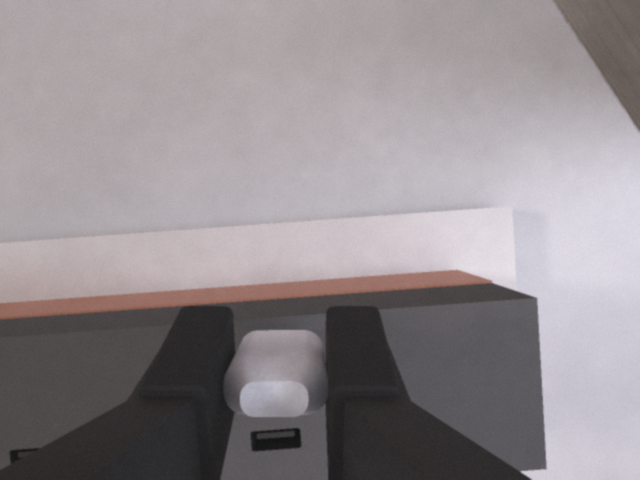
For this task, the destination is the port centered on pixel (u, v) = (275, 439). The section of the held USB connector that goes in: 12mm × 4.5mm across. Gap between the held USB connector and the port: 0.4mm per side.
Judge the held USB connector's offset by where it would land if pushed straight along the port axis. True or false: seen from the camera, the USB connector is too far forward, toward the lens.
True
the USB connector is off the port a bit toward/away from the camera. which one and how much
toward, 26.4 mm
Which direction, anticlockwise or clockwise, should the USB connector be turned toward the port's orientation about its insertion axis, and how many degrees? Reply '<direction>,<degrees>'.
anticlockwise,4
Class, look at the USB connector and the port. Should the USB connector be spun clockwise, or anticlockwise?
anticlockwise
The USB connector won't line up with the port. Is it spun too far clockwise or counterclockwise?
It's spun 4° too far clockwise.
